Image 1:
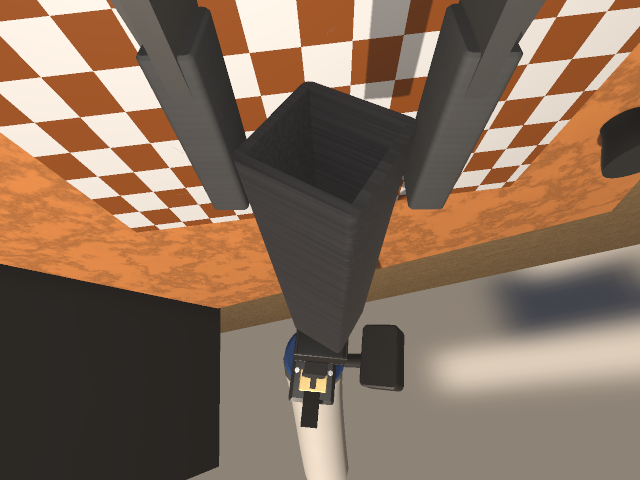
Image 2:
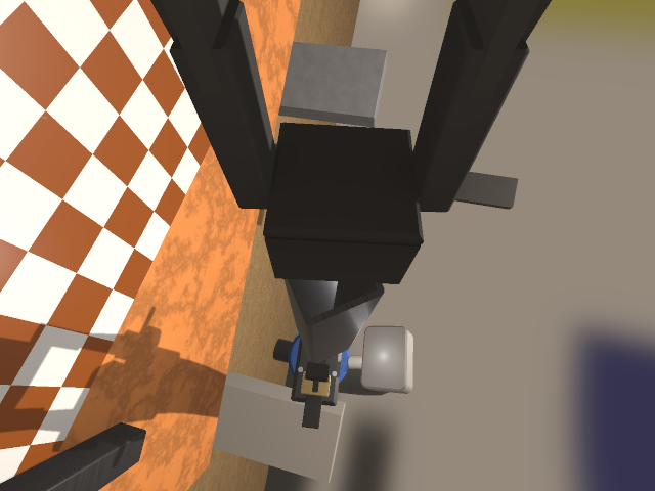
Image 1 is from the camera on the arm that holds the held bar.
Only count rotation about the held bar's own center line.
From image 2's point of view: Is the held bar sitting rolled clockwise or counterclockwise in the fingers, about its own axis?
Counterclockwise
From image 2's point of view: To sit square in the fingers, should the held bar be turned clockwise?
Yes
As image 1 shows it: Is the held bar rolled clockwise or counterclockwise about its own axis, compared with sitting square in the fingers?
Clockwise
